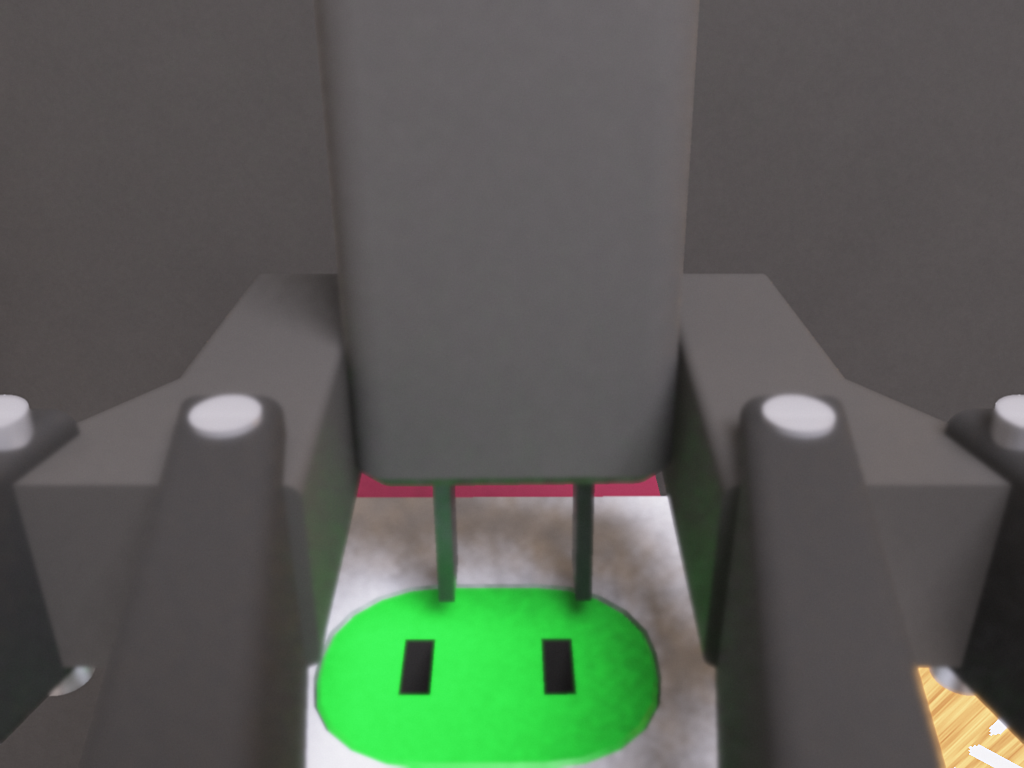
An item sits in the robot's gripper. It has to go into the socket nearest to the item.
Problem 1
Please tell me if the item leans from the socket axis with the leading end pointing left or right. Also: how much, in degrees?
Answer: 1° right
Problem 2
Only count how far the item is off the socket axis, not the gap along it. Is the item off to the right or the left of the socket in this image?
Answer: The right
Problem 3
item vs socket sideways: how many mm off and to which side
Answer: 2.6 mm, right
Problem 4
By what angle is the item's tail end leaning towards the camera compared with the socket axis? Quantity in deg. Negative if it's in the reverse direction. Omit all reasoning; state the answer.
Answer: 1
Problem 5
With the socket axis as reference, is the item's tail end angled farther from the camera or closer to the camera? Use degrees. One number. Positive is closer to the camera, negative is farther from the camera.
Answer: 1
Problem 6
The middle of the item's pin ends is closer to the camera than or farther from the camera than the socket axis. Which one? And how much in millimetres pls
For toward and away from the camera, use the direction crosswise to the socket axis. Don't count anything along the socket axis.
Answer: 8.0 mm farther
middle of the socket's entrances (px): [487, 665]
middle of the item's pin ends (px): [515, 583]
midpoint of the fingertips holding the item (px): [512, 350]
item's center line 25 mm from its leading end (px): [511, 345]
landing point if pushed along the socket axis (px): [515, 610]
